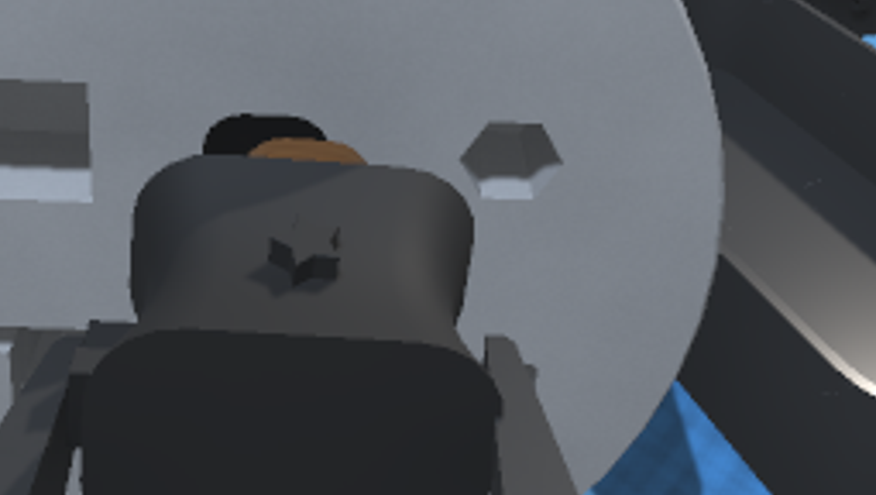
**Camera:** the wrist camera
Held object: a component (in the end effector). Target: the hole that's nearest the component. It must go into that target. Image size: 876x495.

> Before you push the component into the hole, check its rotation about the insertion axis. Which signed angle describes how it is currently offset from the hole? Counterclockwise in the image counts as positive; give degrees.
-3.2°
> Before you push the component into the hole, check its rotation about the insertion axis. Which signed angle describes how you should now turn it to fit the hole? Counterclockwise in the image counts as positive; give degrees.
+3.2°
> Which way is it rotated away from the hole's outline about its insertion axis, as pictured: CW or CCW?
CW
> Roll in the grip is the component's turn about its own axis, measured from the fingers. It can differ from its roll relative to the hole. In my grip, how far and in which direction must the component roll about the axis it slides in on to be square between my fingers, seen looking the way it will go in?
6.4° counterclockwise
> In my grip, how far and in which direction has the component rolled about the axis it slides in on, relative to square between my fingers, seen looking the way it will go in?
6.4° clockwise
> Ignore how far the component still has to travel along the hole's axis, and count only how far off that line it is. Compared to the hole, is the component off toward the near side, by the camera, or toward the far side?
Toward the near side, 6 mm.
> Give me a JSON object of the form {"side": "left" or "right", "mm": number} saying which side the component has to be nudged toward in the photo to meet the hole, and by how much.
{"side": "left", "mm": 5}
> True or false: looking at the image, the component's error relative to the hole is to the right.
True
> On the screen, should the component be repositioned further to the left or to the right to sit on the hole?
It should be repositioned further to the left.
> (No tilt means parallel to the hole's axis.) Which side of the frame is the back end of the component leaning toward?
Right
